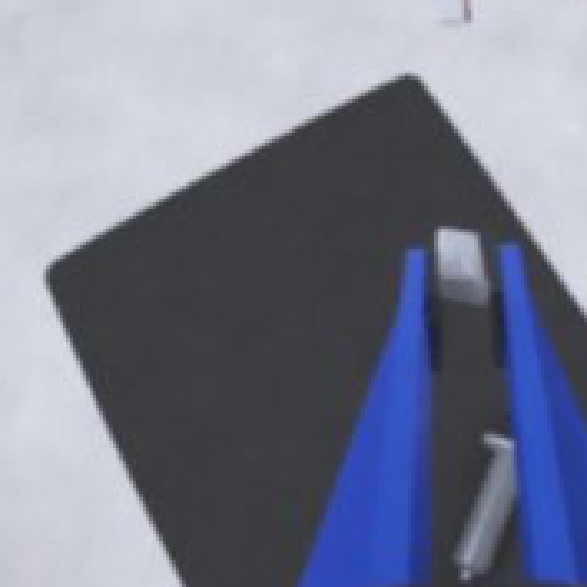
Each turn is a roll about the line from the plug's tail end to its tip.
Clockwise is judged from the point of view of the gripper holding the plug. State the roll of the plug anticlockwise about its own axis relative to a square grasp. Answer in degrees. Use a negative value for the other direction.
-18

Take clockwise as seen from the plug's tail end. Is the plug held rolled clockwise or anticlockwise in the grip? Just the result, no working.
Clockwise

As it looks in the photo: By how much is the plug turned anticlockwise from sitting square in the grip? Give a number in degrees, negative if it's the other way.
-18

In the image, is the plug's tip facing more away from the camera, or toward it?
Away
